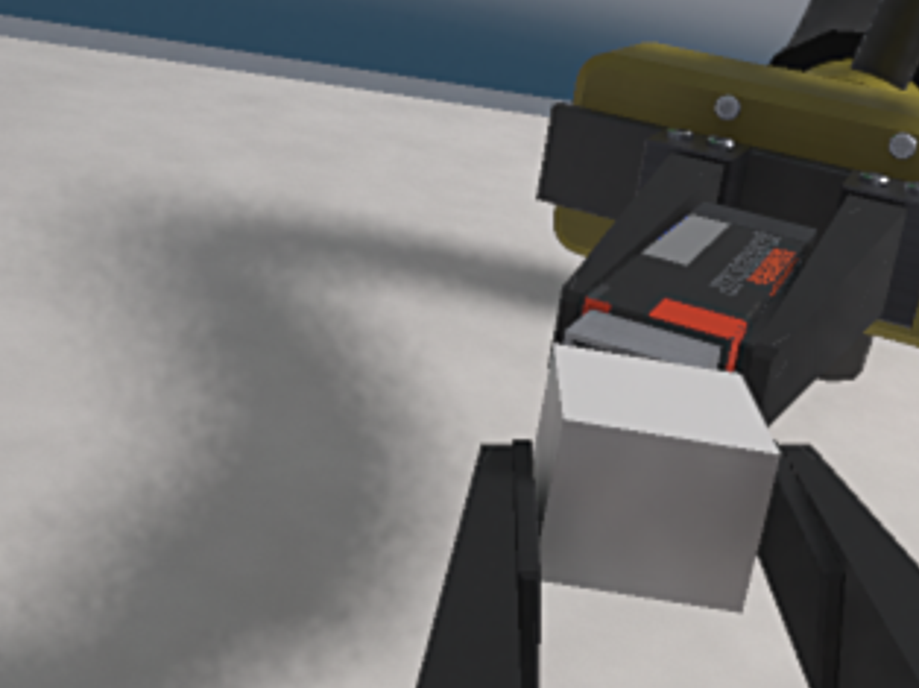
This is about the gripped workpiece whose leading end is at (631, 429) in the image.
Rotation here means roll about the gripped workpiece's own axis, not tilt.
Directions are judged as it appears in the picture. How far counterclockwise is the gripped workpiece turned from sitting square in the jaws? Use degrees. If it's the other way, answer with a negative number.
-10
